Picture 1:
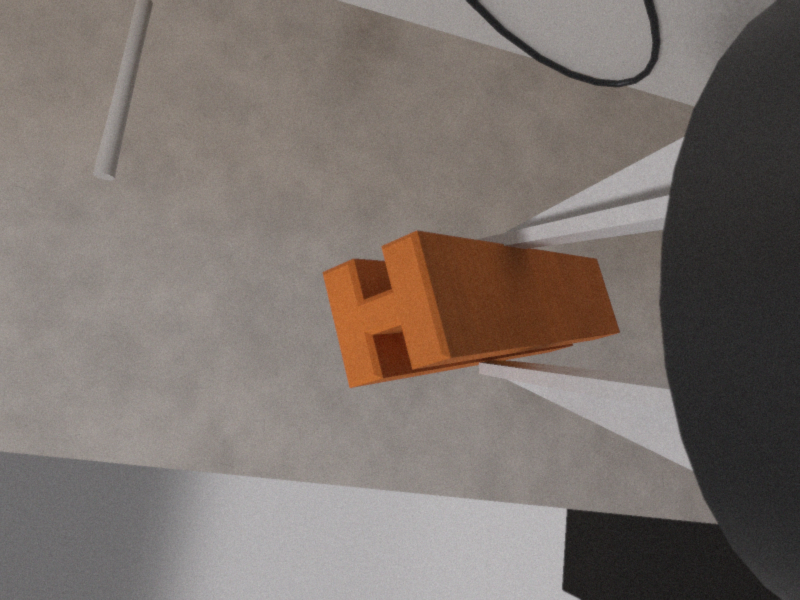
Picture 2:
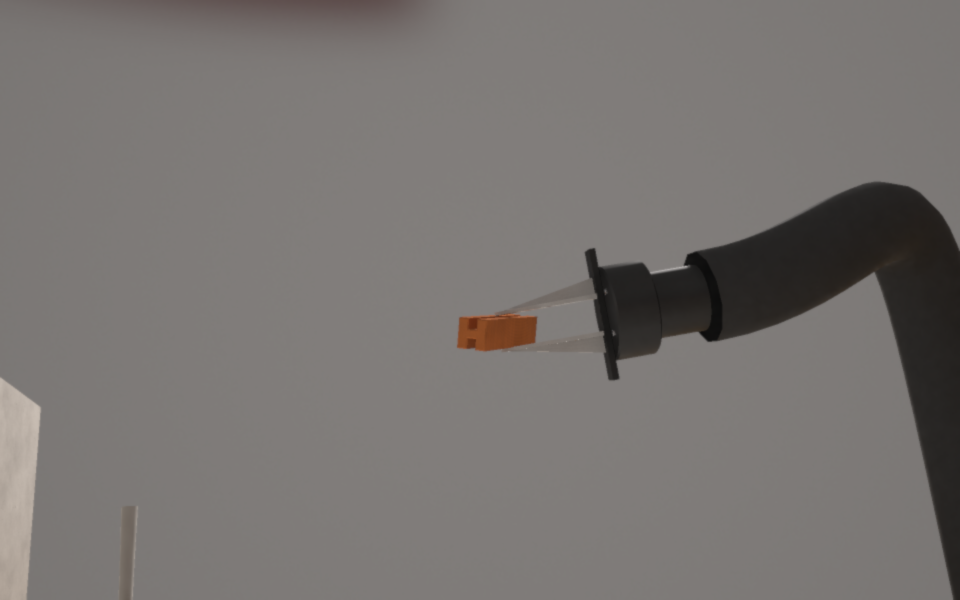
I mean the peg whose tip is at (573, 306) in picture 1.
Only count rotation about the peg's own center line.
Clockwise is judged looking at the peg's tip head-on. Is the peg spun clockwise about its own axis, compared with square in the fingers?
yes
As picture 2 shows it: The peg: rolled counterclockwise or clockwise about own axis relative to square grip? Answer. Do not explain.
clockwise
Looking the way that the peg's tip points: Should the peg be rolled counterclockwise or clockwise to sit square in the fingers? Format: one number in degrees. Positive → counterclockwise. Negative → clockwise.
-16.0
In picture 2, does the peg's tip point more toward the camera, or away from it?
toward
